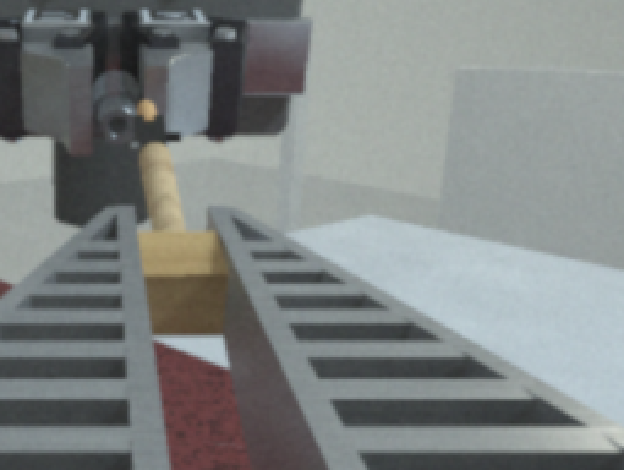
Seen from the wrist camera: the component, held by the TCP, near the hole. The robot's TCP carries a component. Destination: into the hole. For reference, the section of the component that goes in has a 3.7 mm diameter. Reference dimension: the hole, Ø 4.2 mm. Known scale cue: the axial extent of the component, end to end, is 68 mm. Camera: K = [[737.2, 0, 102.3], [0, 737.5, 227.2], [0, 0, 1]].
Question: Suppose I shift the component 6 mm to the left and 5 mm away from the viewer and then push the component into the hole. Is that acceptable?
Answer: Not yet. Swing the component's tail end 4° toward the viewer, pivoting on its tip. Then make that move, and push it straight in.
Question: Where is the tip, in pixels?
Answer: (145, 108)
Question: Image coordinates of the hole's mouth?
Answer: (118, 126)
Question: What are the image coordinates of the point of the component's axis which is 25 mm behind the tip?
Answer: (155, 161)
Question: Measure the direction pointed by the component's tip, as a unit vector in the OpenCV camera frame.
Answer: [-0.02, -0.52, 0.86]
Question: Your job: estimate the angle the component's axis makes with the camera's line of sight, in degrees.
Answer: 22
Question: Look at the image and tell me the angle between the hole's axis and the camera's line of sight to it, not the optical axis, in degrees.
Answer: 20
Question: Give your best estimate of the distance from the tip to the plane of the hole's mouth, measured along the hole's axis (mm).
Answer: 4
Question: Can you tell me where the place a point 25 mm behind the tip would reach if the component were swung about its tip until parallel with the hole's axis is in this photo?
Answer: (154, 153)
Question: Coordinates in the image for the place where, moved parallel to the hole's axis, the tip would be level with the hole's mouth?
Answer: (144, 102)
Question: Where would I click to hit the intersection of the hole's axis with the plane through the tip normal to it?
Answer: (119, 133)
